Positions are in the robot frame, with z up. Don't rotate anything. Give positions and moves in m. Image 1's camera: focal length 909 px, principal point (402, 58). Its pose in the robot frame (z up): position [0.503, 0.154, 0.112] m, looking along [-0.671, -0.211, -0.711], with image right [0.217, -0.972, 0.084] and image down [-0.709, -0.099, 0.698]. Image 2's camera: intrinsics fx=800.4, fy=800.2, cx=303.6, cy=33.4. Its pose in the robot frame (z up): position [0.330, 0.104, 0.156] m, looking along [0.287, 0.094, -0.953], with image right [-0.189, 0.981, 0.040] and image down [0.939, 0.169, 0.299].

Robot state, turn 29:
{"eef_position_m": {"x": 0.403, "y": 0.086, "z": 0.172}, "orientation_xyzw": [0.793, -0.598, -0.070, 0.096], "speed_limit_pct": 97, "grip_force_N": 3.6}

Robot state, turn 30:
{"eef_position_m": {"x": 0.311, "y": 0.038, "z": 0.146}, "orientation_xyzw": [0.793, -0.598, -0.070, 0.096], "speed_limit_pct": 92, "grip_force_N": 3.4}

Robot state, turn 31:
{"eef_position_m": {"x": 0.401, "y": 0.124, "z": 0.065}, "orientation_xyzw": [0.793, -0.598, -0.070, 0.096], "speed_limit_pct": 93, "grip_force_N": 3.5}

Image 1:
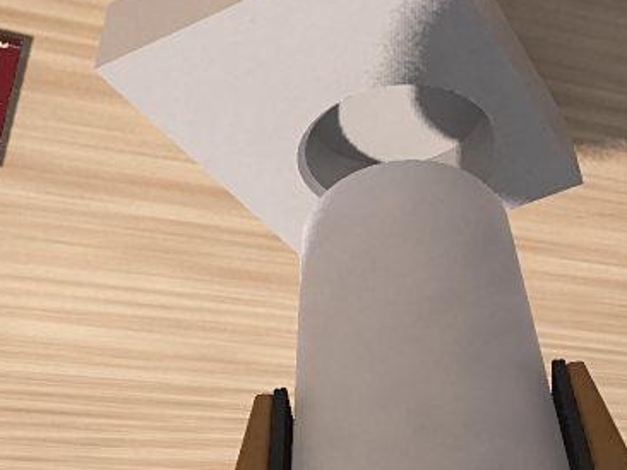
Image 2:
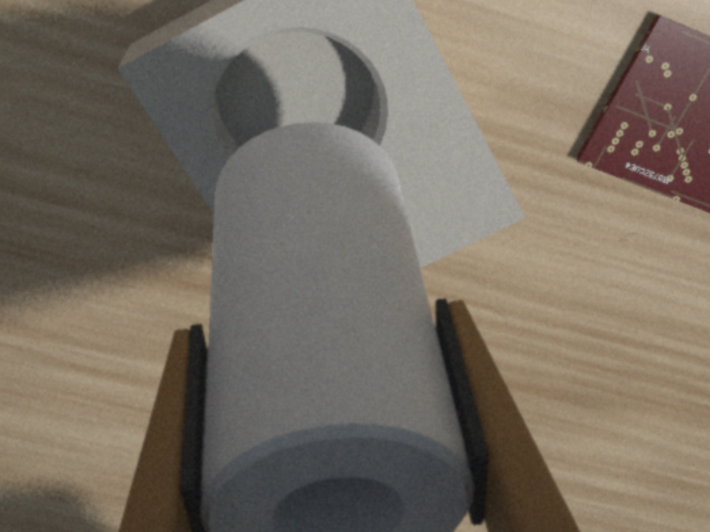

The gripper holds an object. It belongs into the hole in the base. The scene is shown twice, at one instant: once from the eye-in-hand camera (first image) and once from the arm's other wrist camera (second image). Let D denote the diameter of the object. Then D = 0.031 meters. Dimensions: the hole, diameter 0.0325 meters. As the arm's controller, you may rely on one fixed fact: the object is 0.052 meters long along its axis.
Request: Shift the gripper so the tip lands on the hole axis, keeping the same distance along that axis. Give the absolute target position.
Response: {"x": 0.396, "y": 0.122, "z": 0.065}
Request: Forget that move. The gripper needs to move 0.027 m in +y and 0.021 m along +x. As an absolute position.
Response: {"x": 0.422, "y": 0.151, "z": 0.065}
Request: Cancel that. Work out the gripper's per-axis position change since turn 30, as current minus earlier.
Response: {"x": 0.090, "y": 0.086, "z": -0.081}
